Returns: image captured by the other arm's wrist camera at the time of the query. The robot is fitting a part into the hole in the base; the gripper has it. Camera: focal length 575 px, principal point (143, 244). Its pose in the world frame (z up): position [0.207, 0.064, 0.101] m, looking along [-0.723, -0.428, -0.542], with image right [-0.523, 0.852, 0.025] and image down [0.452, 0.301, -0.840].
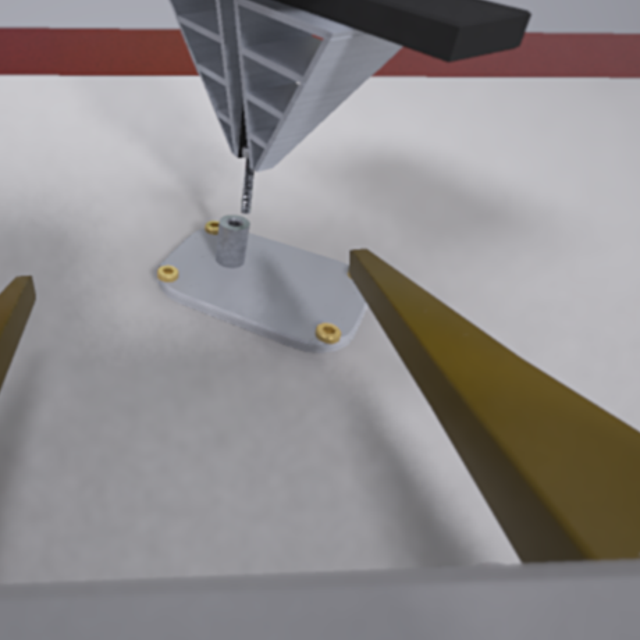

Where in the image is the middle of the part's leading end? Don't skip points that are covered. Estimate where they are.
(245, 212)

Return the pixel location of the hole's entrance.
(234, 222)

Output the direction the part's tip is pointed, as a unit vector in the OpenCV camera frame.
[0.00, 0.87, 0.50]

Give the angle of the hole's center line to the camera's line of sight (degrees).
60

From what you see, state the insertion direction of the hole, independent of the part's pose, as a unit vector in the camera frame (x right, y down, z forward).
[-0.02, 0.84, 0.54]

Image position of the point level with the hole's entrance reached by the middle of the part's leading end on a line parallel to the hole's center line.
(244, 220)

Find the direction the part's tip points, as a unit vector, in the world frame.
[0.03, 0.05, -1.00]

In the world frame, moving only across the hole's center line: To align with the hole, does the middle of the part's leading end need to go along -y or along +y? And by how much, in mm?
2 mm -y

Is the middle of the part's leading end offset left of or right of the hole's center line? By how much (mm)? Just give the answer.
3 mm right

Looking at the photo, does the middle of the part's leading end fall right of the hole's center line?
yes

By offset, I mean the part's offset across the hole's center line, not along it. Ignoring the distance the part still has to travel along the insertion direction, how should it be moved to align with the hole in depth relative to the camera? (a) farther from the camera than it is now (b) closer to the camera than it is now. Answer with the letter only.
b

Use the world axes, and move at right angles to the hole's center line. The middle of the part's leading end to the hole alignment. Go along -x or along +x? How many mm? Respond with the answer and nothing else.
3 mm +x

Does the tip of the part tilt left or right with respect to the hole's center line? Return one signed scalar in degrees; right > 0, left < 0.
+2
